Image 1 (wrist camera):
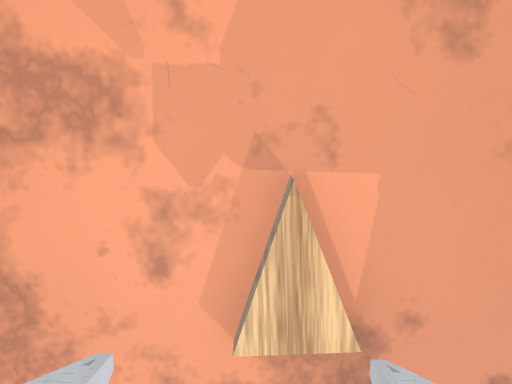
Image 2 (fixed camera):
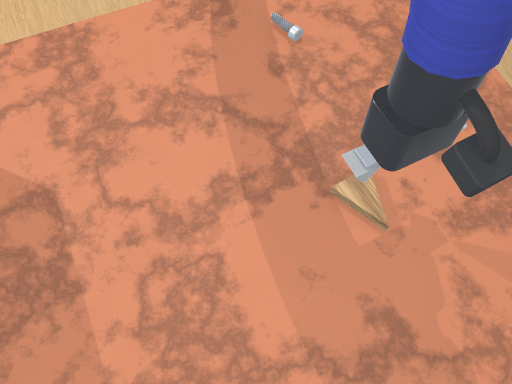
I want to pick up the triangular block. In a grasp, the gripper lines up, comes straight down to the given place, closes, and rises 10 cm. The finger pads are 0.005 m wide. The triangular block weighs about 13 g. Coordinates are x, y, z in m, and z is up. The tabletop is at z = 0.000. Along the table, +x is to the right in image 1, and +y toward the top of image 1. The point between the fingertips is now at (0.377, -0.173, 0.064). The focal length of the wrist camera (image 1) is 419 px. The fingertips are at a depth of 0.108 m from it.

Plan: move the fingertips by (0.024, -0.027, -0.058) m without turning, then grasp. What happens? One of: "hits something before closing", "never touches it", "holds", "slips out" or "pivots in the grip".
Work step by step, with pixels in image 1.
Open fingertips: (222, 334) and (384, 338)
Their height above the table: 0.006 m
Way in: clear.
The fingers overlap it by 0.007 m from their tips.
Width at the pads: 0.048 m
Once gripped, the pads press on it about 5° from head-on.
Weight: about 13 g
Center of mass: (294, 292), 0.020 m horizontally from the middle of where it's gripped
The pads can hold that.
Answer: holds
